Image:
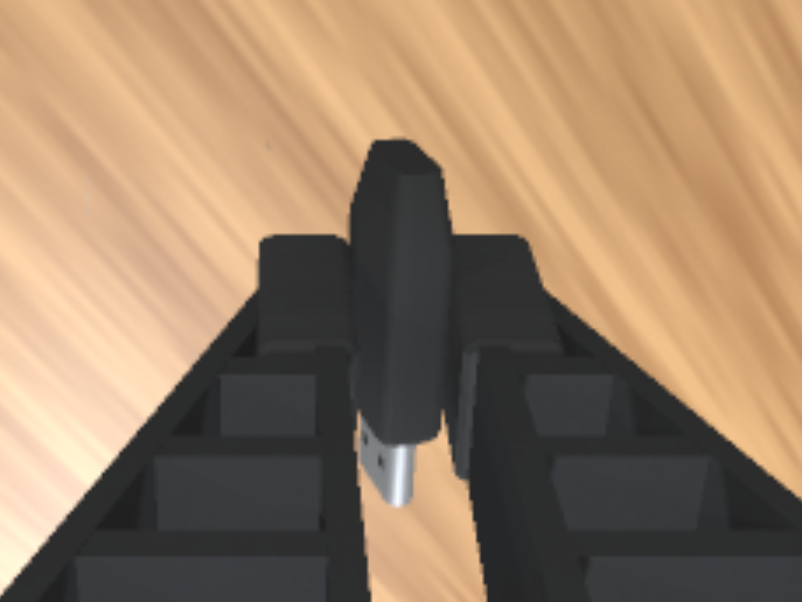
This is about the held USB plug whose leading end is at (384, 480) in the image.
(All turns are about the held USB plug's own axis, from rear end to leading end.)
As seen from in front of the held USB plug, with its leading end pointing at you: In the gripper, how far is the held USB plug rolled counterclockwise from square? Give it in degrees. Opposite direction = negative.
-17
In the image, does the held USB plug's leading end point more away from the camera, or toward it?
away
